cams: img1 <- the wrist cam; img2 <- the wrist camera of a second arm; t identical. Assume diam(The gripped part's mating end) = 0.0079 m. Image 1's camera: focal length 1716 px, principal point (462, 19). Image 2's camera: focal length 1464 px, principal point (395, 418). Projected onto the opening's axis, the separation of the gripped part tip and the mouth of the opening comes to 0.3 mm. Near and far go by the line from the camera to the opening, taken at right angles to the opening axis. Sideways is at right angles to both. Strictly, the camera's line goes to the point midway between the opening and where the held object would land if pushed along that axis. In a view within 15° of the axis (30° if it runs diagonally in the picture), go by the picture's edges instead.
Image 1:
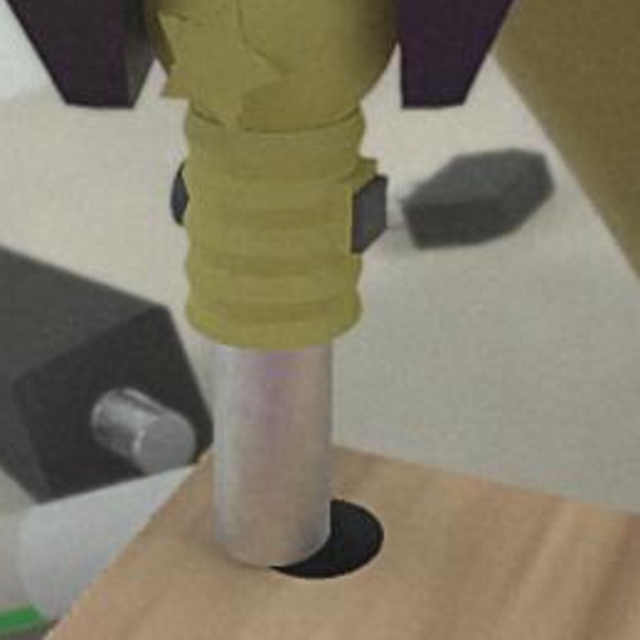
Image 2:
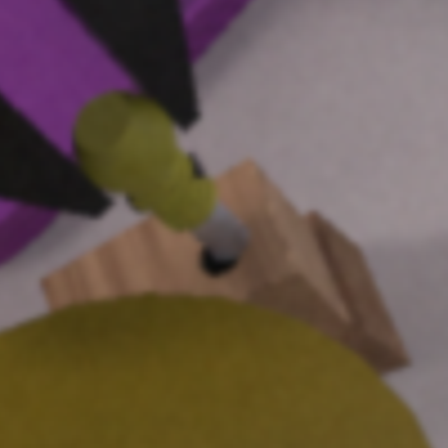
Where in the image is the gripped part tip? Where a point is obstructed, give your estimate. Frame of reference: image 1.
(272, 533)

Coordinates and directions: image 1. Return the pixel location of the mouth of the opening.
(319, 537)

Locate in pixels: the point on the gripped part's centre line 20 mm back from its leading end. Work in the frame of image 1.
(274, 271)

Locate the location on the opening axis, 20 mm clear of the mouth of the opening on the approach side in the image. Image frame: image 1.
(314, 281)

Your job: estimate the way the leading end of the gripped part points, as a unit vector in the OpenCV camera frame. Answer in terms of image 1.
[-0.04, 0.95, 0.30]

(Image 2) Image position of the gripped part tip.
(230, 241)

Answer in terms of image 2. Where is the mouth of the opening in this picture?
(220, 254)

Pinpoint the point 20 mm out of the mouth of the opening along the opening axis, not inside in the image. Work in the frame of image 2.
(167, 204)

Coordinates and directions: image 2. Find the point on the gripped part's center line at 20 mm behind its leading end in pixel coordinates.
(180, 194)

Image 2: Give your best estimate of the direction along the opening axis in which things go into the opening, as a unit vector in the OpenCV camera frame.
[0.35, 0.34, 0.87]

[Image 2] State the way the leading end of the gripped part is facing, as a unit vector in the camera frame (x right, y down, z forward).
[0.34, 0.30, 0.89]

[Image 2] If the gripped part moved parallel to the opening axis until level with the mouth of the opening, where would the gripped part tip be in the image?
(231, 242)

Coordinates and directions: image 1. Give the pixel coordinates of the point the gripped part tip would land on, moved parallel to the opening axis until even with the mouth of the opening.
(272, 537)

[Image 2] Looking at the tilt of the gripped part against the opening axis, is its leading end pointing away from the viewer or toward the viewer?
away

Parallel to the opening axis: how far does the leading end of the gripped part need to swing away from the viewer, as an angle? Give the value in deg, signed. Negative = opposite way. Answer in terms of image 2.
-2.5
